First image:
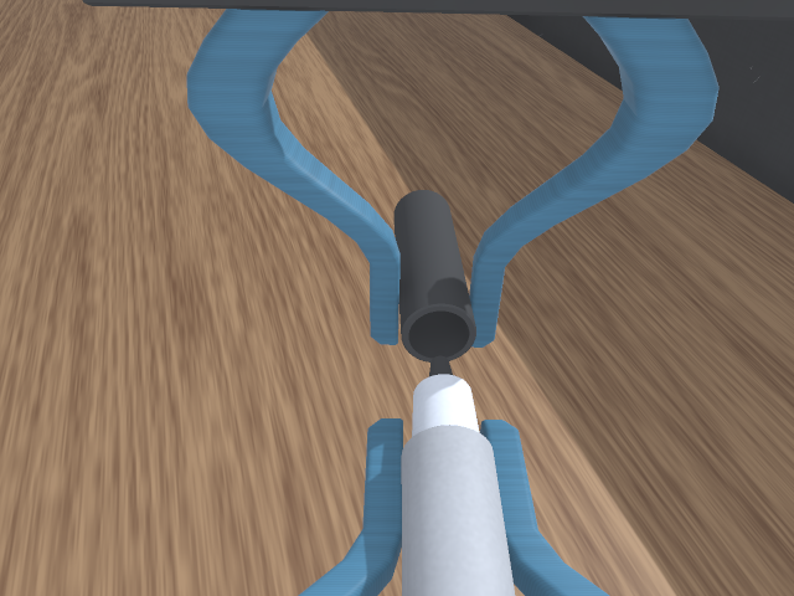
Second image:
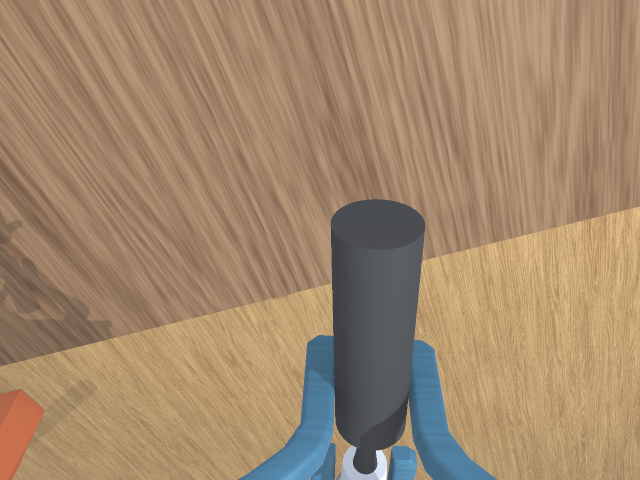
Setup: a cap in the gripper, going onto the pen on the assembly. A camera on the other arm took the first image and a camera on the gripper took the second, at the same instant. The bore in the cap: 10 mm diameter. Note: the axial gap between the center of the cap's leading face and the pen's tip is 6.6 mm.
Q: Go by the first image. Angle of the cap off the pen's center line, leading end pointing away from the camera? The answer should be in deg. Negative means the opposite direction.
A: -1.3
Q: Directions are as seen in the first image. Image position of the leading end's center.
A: (439, 335)
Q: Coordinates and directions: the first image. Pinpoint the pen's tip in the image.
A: (439, 362)
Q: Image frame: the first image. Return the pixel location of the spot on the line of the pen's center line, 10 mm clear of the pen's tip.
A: (436, 322)
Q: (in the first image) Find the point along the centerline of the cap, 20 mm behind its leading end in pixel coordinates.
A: (429, 269)
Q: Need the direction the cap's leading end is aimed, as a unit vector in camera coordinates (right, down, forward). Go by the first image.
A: [0.03, 0.57, -0.82]
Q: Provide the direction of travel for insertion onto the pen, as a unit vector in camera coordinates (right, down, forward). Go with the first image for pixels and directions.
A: [-0.01, 0.59, -0.81]
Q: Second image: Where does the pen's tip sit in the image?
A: (367, 441)
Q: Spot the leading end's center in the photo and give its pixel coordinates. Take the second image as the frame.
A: (370, 420)
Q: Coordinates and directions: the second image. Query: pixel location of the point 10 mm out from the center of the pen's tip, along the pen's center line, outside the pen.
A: (370, 408)
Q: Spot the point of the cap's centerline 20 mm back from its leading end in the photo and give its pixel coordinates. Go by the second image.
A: (373, 339)
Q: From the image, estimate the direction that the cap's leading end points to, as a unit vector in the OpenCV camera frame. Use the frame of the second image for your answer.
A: [0.04, 0.83, 0.55]
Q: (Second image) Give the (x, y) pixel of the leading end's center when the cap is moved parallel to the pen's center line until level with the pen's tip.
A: (368, 441)
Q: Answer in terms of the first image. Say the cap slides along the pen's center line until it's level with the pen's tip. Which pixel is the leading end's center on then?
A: (441, 362)
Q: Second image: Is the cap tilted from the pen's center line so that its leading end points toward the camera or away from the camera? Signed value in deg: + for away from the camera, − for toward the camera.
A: -1.3
